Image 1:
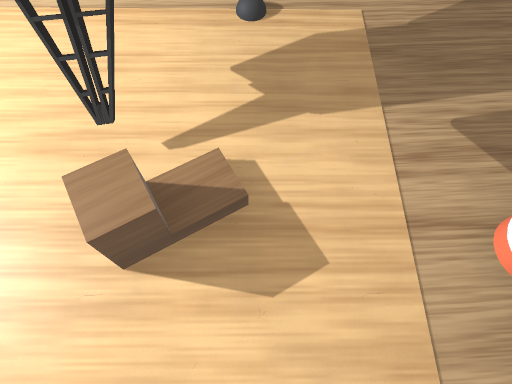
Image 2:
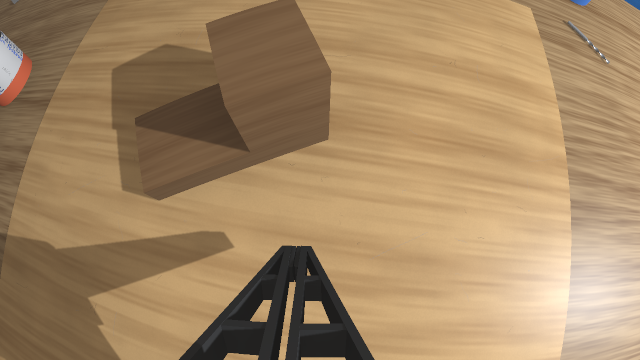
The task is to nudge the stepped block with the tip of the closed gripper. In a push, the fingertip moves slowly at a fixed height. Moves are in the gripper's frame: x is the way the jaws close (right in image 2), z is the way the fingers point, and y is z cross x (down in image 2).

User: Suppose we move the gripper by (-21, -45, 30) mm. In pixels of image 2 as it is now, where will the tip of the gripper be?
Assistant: (252, 128)

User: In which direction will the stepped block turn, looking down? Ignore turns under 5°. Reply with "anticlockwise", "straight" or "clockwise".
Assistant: straight
